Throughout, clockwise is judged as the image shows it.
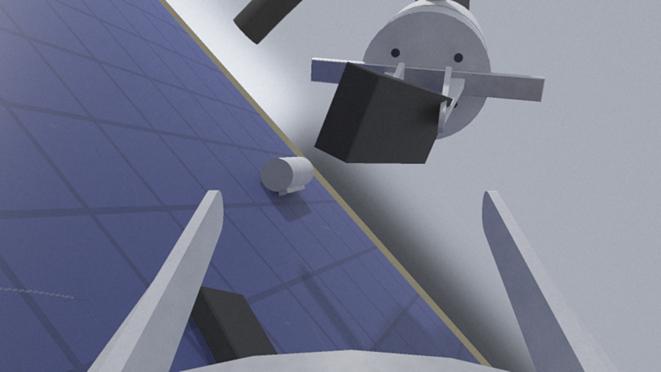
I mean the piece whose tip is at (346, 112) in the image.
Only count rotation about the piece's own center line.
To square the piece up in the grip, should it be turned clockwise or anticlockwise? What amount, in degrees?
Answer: Anticlockwise, 18°
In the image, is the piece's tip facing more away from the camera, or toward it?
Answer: Toward
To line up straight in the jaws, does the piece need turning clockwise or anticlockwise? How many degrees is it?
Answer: Anticlockwise, 18°
